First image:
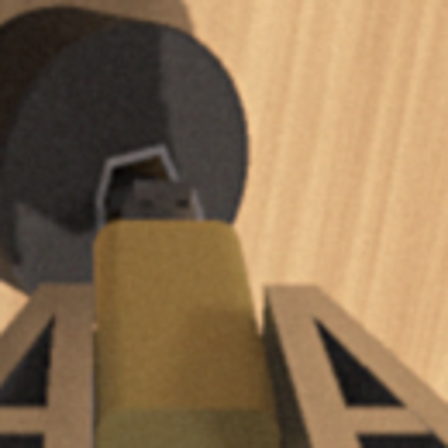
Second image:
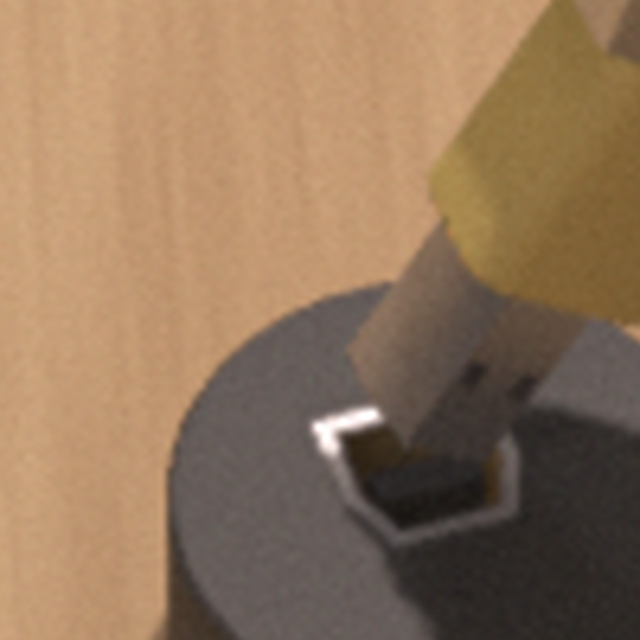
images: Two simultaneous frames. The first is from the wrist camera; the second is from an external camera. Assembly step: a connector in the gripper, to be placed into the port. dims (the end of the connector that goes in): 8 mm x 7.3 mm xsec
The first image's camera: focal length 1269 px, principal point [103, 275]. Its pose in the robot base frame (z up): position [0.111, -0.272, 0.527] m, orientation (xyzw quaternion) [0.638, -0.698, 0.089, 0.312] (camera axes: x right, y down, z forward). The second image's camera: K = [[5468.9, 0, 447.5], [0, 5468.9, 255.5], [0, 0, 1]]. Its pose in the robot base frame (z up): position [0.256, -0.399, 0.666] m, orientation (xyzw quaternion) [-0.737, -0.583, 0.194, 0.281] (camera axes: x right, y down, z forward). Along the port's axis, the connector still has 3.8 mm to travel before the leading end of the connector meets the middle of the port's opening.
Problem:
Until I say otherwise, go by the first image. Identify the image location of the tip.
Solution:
[161, 213]

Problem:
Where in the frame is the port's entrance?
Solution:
[138, 196]

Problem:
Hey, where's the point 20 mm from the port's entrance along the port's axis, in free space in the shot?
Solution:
[263, 245]

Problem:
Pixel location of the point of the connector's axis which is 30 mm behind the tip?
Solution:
[176, 368]

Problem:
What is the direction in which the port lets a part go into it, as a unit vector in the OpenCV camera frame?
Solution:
[-0.55, -0.27, 0.79]

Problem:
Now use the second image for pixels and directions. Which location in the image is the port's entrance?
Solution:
[427, 466]

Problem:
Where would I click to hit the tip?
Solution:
[421, 411]

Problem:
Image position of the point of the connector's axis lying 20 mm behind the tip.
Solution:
[614, 146]

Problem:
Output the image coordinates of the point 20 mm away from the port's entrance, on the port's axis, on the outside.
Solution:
[441, 236]

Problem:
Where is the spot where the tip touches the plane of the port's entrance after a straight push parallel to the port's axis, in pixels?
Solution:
[419, 453]

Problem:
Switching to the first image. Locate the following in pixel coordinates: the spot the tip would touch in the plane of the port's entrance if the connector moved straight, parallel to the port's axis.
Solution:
[140, 205]

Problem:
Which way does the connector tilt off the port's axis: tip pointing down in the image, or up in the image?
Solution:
Up

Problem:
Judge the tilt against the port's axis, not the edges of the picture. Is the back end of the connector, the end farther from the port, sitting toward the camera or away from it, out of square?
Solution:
Toward the camera

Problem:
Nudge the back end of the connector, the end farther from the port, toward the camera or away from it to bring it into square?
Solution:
Away from it

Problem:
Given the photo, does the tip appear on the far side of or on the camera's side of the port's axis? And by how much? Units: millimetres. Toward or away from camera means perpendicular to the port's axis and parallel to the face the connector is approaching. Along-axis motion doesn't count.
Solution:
Far side, 1 mm

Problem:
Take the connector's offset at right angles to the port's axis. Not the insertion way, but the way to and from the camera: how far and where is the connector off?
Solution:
1 mm too far from the camera

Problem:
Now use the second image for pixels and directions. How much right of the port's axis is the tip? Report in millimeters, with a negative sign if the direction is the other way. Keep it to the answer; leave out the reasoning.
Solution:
0

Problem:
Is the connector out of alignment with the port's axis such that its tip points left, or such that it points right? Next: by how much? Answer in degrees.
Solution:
Left, 28°
